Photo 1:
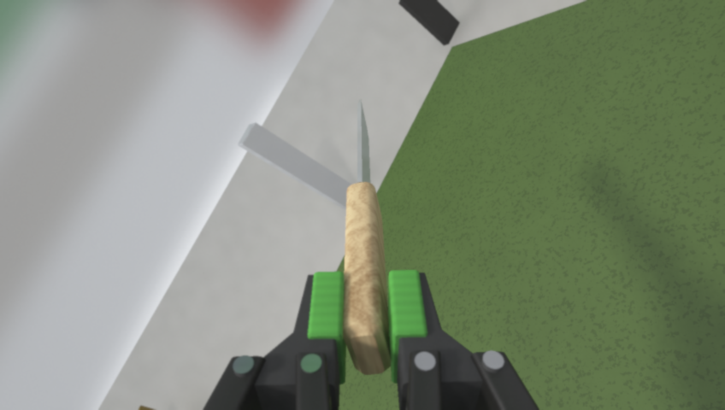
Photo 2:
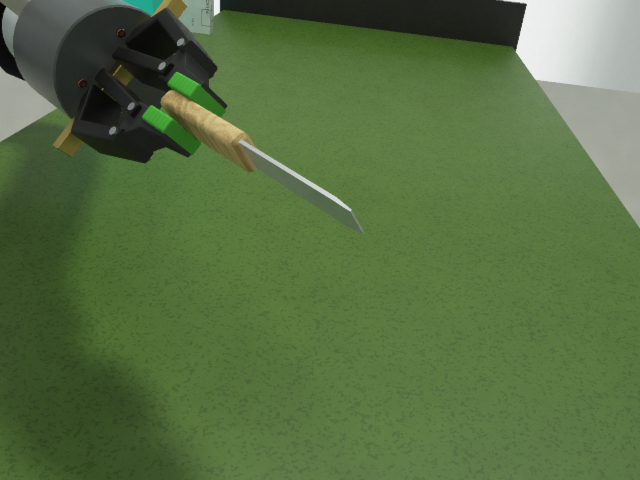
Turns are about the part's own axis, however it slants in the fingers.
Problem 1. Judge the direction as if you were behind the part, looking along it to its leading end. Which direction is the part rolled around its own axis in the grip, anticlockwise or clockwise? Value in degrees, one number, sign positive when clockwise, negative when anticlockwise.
-10.0
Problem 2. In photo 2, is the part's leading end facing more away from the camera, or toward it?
toward
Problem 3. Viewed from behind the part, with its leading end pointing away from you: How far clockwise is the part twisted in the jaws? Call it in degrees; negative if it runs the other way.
-10.0
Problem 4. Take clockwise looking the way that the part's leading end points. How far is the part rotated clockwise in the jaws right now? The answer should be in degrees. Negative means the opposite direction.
-10.0
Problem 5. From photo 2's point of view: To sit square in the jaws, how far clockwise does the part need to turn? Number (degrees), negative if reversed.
-10.0
